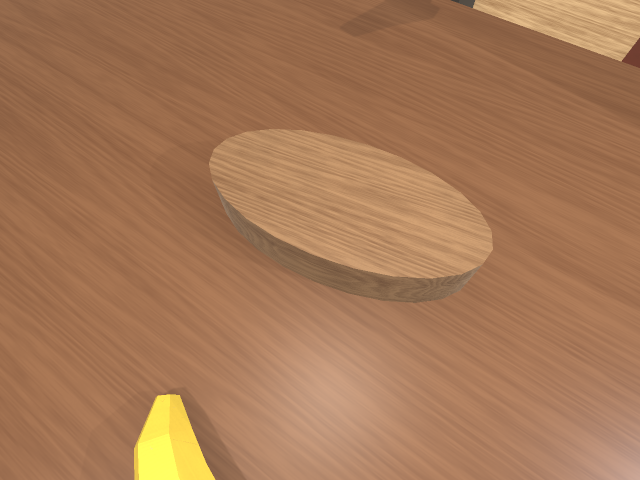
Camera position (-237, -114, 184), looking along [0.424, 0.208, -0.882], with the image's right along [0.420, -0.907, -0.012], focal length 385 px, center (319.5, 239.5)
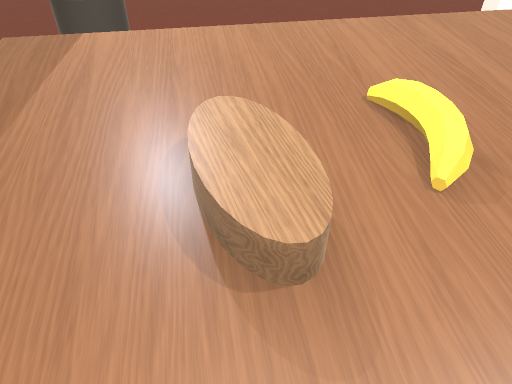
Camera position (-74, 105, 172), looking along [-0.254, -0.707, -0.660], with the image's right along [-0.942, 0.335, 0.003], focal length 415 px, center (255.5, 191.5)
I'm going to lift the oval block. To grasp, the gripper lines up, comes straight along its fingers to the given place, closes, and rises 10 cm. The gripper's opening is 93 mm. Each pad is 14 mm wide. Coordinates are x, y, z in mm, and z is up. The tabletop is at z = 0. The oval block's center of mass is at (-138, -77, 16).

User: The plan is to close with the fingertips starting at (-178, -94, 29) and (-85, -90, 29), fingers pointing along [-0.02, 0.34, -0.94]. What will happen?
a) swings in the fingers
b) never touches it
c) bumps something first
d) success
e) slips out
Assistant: d
